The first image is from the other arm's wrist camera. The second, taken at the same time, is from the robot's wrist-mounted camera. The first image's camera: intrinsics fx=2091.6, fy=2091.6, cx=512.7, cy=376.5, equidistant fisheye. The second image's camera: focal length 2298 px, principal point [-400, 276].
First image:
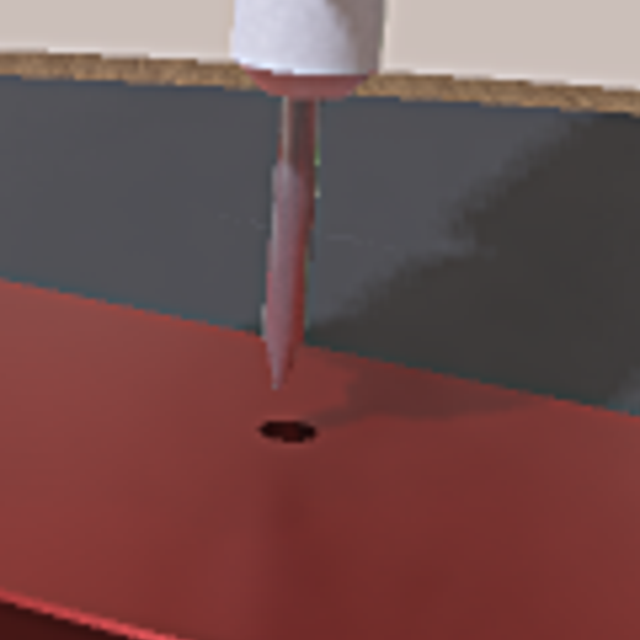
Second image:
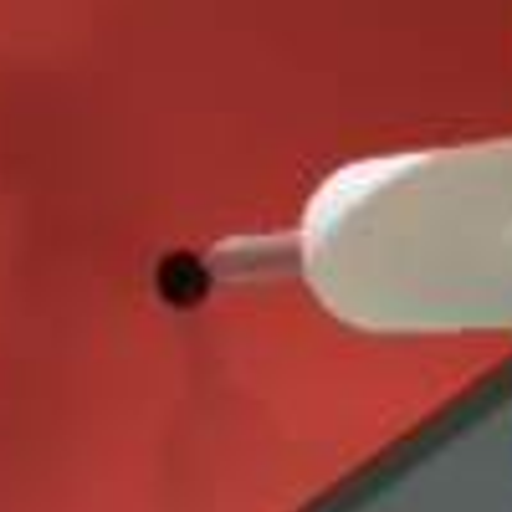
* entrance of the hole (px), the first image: [288, 431]
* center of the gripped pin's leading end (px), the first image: [279, 391]
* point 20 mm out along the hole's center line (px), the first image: [310, 147]
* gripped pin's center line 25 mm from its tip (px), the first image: [309, 27]
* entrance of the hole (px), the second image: [183, 279]
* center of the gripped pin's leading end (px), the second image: [202, 263]
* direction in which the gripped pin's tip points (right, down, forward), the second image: [-0.19, 0.04, 0.98]
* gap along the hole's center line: 3.0 mm
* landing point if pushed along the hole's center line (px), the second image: [182, 265]
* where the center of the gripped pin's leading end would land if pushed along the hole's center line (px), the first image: [276, 433]

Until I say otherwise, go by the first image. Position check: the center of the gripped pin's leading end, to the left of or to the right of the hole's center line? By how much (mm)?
left, 0.8 mm

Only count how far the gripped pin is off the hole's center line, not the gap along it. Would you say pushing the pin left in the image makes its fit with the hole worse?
Yes
